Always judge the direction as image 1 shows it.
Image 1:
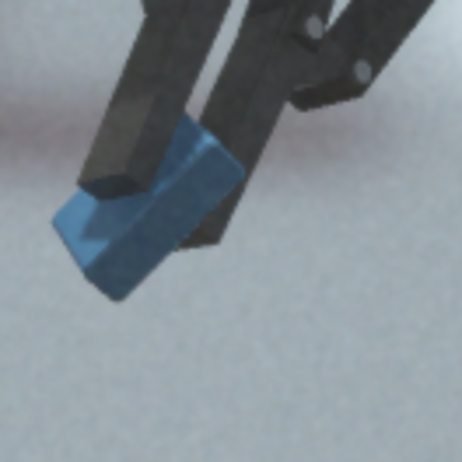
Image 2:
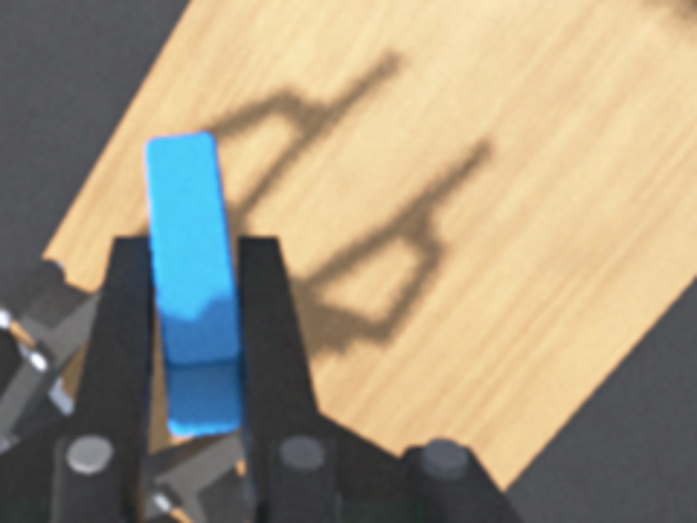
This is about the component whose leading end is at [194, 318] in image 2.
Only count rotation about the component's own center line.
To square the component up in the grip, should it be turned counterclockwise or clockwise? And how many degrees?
Counterclockwise, 6 degrees
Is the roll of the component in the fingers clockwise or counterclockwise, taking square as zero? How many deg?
Clockwise, 6 degrees
